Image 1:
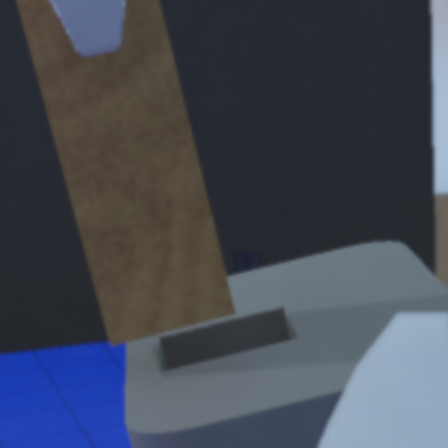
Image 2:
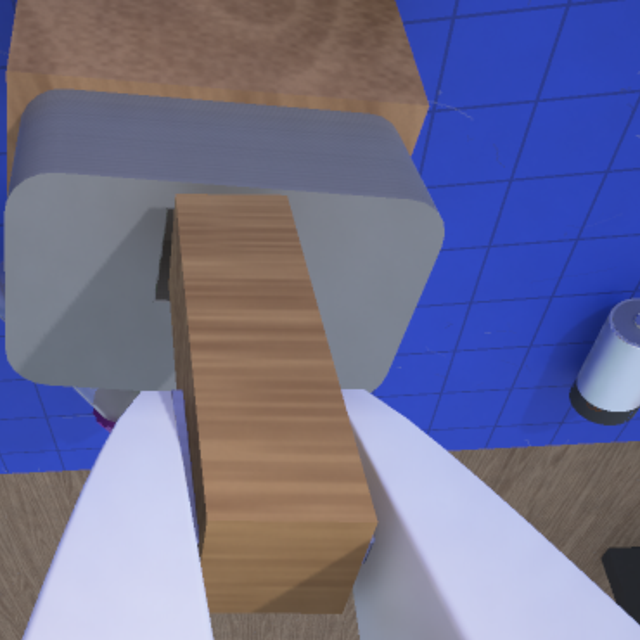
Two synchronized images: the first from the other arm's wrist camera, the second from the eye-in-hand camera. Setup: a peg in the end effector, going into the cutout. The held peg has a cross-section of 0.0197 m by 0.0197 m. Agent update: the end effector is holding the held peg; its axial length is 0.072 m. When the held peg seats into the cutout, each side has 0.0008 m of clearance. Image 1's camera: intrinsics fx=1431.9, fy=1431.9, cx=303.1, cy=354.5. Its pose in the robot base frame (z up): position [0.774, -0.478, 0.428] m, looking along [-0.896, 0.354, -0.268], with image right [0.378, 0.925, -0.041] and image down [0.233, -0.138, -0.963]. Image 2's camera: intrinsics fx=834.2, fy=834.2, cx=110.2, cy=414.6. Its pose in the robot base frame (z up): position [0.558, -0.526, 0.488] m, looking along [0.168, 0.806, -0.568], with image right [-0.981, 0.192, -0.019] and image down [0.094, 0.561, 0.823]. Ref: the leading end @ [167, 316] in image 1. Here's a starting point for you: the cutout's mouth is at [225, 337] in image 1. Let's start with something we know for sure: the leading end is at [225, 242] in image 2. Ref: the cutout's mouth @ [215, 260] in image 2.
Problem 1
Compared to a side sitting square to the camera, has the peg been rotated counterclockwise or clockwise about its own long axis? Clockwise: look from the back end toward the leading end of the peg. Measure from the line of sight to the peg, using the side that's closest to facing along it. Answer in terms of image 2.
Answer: Clockwise

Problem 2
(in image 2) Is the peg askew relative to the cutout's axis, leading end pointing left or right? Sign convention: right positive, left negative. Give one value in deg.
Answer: 0

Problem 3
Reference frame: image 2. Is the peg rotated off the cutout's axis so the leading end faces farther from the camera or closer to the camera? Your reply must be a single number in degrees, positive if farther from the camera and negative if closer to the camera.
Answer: 0

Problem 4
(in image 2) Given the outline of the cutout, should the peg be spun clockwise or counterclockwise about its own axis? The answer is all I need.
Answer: Clockwise

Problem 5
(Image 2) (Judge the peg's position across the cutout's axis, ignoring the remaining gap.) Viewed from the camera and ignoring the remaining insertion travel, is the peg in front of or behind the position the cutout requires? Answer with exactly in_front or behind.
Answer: in_front

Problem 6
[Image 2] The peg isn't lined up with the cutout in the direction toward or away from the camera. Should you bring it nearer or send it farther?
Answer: Farther
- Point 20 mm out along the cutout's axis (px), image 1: [195, 217]
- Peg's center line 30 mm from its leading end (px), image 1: [120, 131]
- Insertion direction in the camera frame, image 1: [0.22, 0.93, 0.28]
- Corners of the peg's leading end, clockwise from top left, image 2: [175, 193], [287, 195], [270, 286], [168, 285]
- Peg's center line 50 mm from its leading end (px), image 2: [257, 439]
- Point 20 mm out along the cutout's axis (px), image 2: [224, 325]
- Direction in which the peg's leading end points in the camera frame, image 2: [0.00, -0.71, 0.71]
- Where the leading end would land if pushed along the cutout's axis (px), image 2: [222, 225]
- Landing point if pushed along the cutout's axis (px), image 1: [176, 349]

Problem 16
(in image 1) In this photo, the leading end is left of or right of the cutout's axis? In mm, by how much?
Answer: Left, 8.1 mm
